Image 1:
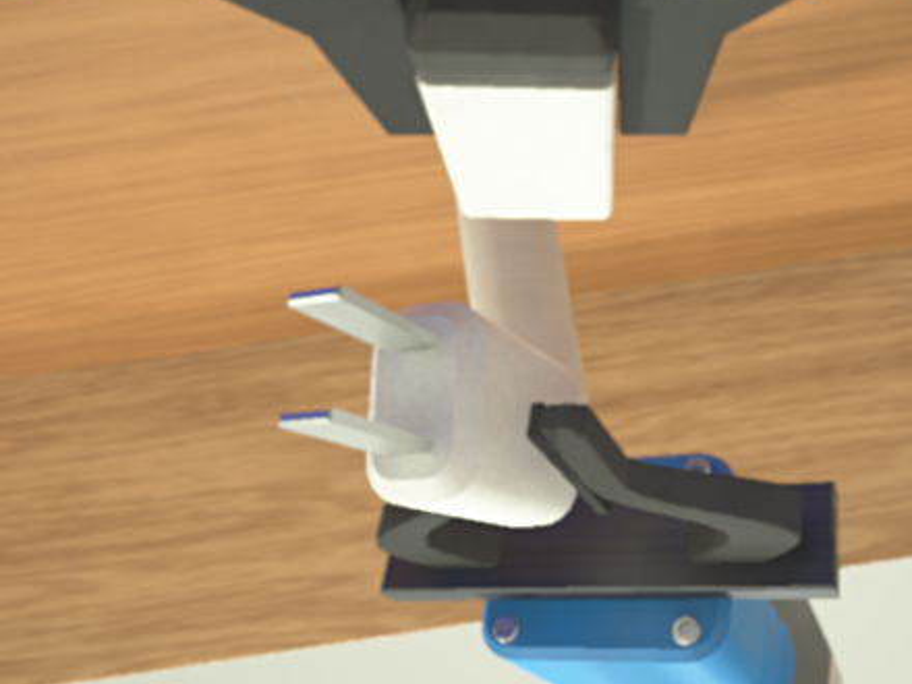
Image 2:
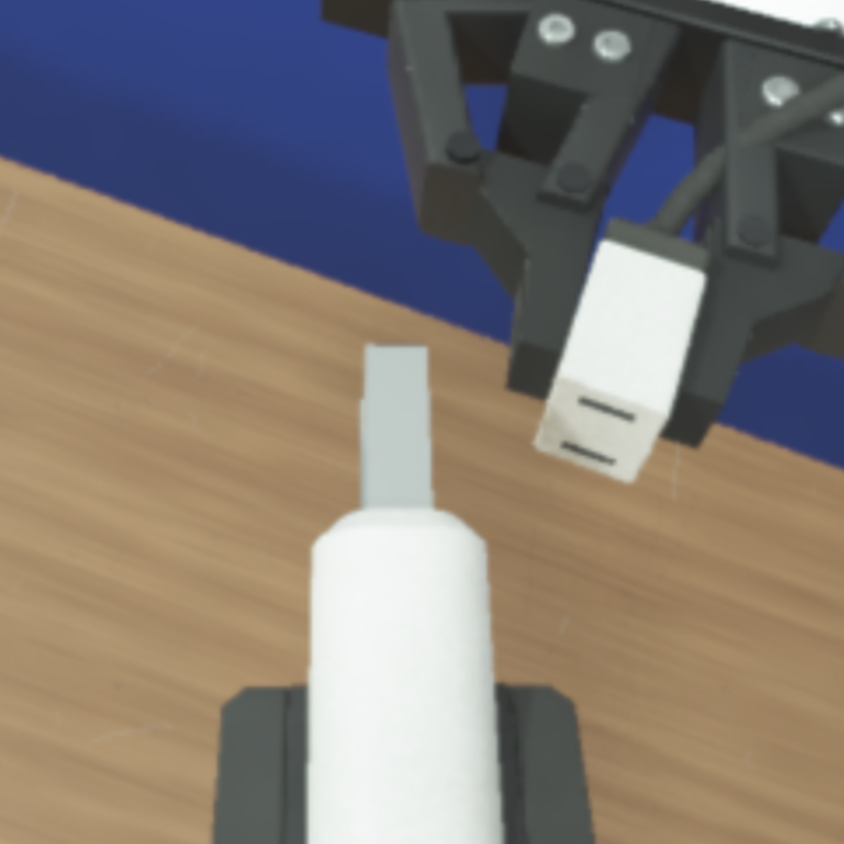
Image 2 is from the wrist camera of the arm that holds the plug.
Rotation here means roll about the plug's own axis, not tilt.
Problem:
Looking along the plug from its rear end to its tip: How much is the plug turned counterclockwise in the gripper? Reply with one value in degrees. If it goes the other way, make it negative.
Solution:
0.0
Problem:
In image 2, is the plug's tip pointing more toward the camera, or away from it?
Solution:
away
